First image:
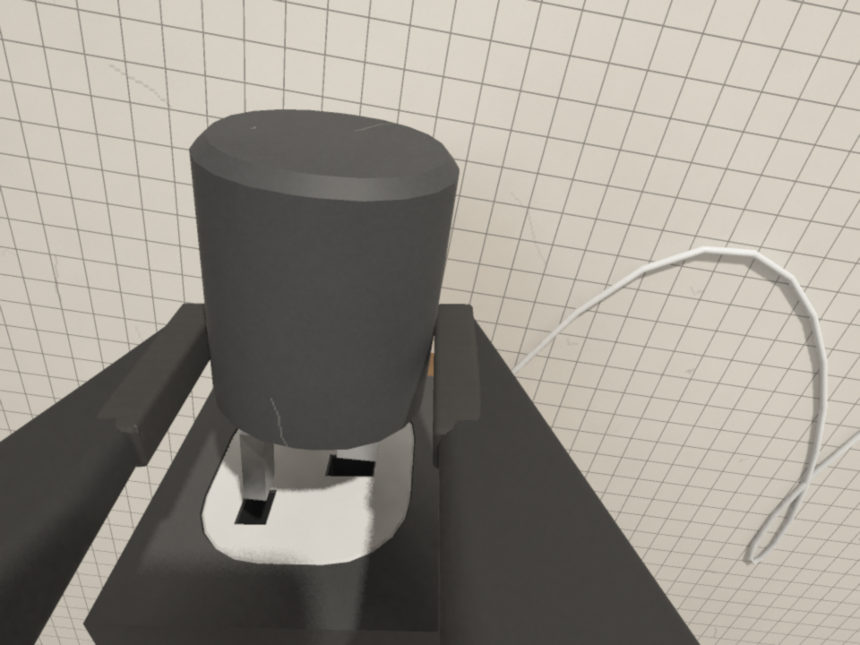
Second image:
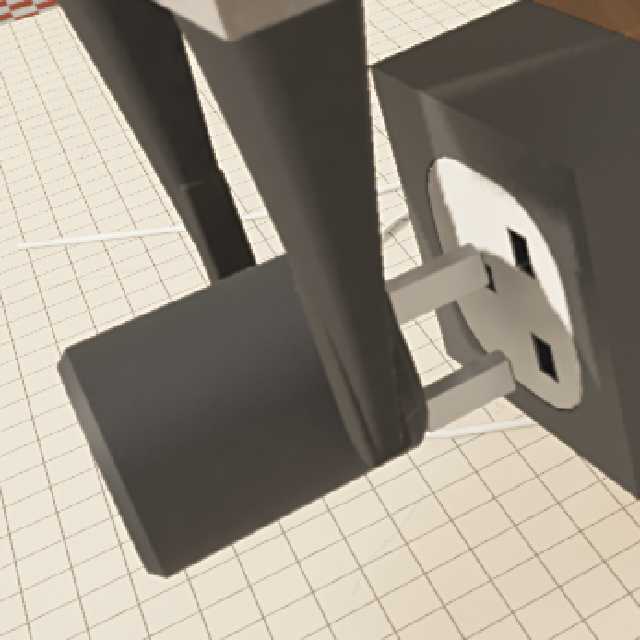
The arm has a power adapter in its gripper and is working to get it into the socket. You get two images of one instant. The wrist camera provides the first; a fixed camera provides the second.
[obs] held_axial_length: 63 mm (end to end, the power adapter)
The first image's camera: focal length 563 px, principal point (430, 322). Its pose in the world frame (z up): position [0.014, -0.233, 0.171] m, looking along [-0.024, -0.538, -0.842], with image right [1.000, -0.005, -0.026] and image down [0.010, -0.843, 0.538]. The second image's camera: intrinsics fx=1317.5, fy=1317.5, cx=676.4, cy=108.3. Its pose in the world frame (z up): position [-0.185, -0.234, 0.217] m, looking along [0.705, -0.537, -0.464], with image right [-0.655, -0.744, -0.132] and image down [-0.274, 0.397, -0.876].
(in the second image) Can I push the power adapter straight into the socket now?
No. Swing the power adapter's rear end 4 degrees toward the bottom of the picture and 6 degrees toward the viewer, pivoting on its tip. Move the power adapter 0.0016 m toward the bottom of the picture and 0.0010 m toward the viewer. Then slide it straight in.
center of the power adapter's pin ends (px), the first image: (321, 450)
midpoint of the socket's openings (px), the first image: (315, 464)
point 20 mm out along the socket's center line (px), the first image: (303, 391)
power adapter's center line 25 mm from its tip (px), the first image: (324, 350)
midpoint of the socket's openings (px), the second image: (501, 285)
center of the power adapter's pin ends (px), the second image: (471, 292)
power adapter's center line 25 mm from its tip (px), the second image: (335, 356)
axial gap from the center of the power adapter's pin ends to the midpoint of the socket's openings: 0.0050 m
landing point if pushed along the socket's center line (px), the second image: (495, 278)
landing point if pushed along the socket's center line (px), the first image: (323, 467)

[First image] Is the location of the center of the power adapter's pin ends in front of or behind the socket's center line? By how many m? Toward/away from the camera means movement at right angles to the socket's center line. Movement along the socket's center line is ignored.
0.0012 m in front

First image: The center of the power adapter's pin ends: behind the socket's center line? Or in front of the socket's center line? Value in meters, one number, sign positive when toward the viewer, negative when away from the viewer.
0.0012

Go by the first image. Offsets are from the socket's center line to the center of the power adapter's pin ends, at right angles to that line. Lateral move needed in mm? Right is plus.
-1.5 mm

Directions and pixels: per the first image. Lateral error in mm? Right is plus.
1.5 mm
